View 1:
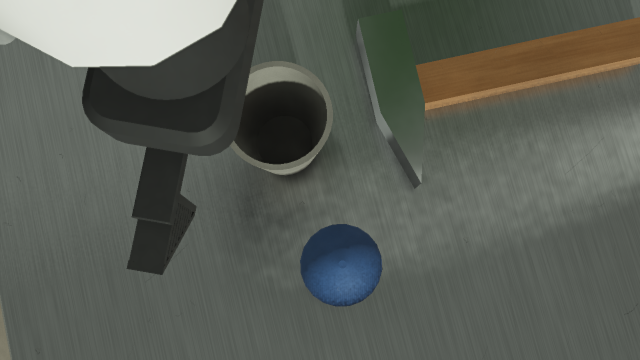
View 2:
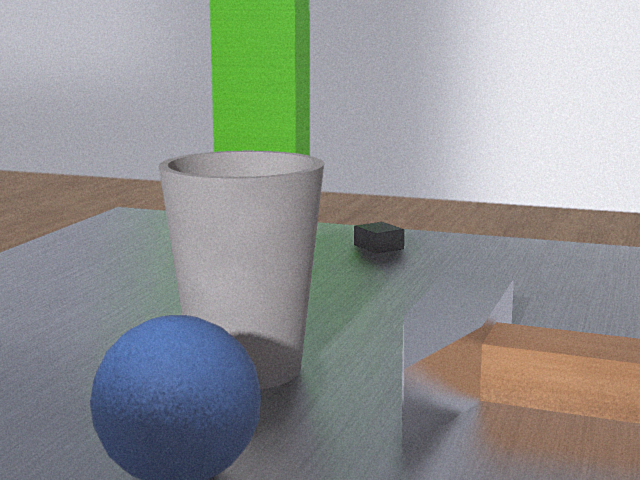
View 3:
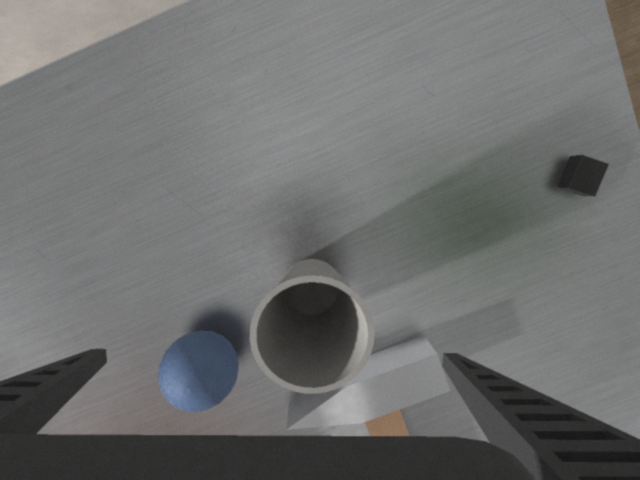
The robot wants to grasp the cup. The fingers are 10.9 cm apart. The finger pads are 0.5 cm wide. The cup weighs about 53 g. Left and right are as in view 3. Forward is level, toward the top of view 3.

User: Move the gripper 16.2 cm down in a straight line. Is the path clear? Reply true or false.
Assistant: false
